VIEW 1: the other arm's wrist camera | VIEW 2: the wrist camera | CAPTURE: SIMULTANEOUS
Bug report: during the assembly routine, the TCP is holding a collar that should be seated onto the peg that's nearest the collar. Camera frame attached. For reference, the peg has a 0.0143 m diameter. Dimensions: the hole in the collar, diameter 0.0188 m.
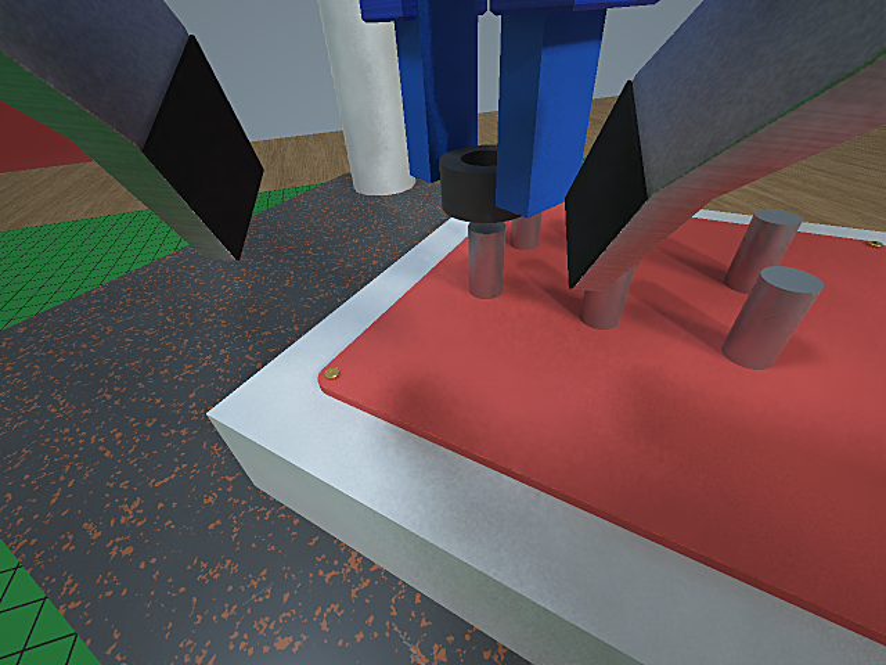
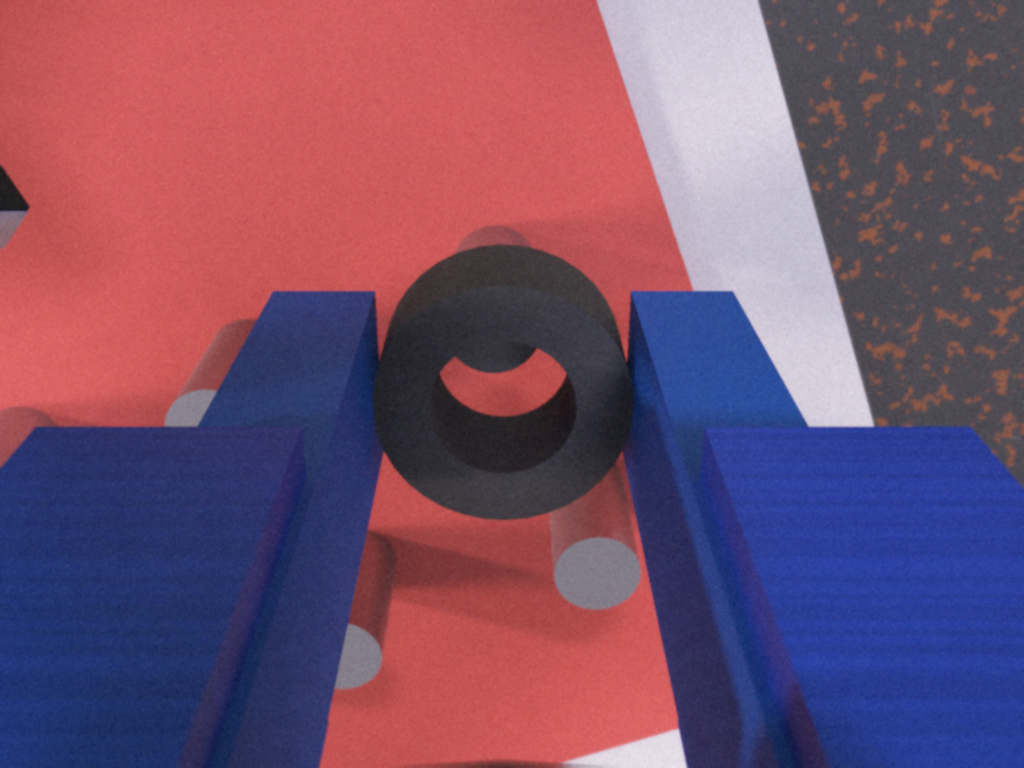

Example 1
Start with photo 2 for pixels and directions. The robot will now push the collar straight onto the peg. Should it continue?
Yes. It's lined up and straight, so slide it straight on.
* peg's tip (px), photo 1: (486,225)
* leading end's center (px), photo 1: (486,204)
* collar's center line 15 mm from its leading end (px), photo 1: (487,162)
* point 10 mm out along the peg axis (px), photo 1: (487,199)
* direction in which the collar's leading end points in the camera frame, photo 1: [0.05, 0.77, 0.63]
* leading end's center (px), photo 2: (503,356)
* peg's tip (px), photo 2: (493,329)
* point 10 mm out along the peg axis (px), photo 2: (492,356)
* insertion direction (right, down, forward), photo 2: [0.00, -0.43, 0.90]
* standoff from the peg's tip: 0.73 cm
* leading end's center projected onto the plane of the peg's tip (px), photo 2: (503,336)
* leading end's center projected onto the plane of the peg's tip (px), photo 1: (486,223)
